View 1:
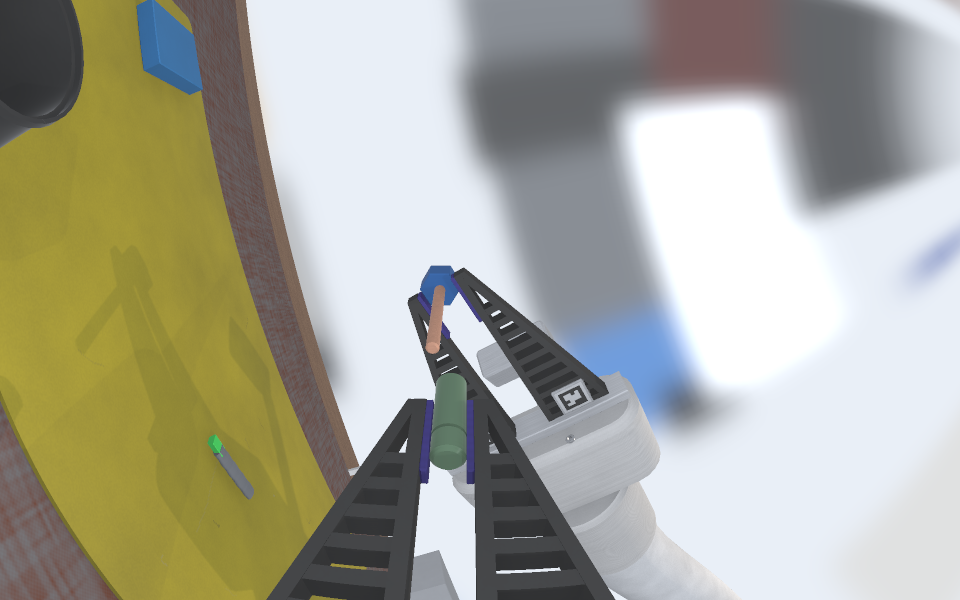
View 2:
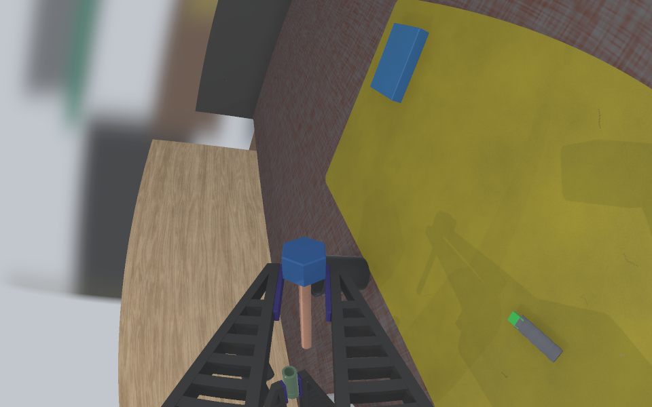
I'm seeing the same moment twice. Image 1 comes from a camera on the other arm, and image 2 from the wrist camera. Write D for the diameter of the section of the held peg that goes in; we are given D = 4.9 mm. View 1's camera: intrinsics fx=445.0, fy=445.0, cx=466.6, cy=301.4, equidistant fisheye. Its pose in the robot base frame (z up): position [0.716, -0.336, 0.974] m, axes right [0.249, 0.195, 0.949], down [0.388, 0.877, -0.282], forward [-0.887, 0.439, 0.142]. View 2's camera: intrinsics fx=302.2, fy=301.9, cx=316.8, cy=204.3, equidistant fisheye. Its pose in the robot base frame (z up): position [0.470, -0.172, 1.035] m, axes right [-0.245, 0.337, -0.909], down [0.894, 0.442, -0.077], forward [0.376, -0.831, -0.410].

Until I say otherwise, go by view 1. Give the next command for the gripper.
Shift the held peg 7 mm right and 8 mm toward the camera. Then guide it straight in.
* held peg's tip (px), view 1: x=432, y=349
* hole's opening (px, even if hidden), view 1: x=451, y=384
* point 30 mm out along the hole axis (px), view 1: x=454, y=331
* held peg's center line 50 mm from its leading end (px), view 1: x=440, y=288
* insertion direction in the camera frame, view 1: [0.00, 0.45, -0.89]
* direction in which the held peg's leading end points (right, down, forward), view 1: [0.00, 0.45, -0.89]
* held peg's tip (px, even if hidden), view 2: x=306, y=345
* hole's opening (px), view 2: x=289, y=371
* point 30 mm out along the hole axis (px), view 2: x=285, y=341
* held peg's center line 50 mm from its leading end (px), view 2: x=304, y=268
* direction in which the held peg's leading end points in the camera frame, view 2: [-0.01, 0.88, 0.47]
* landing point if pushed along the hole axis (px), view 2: x=307, y=375
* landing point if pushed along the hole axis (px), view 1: x=425, y=403

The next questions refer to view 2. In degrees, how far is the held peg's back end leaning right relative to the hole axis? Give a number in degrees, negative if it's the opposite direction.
0.0

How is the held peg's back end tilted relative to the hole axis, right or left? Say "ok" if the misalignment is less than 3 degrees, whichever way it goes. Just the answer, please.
ok

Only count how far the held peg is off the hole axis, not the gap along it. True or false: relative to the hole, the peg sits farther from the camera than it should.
False

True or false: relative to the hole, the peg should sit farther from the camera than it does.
True
